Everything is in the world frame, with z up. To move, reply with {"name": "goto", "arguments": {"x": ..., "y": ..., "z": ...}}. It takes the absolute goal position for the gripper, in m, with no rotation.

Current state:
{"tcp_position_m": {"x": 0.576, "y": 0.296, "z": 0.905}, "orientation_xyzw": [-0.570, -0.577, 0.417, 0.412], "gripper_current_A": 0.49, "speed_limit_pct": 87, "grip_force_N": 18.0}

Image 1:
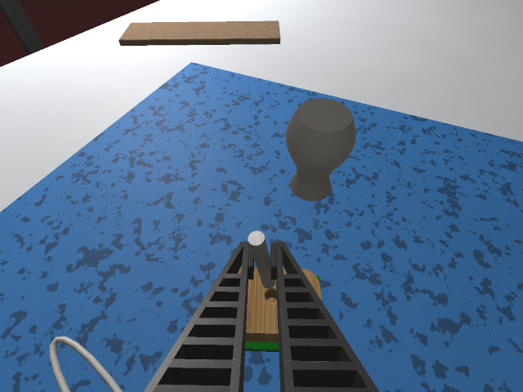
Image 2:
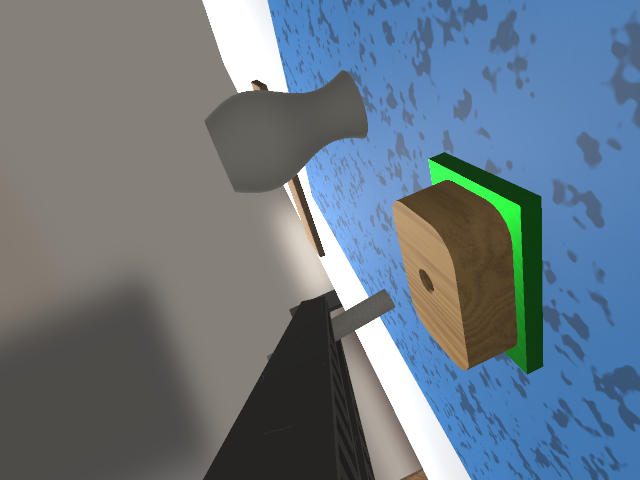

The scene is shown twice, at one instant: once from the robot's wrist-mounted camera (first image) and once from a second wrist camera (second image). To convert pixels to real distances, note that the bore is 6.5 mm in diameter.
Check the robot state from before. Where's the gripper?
{"x": 0.576, "y": 0.296, "z": 0.905}
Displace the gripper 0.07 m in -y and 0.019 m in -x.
{"name": "goto", "arguments": {"x": 0.557, "y": 0.226, "z": 0.905}}
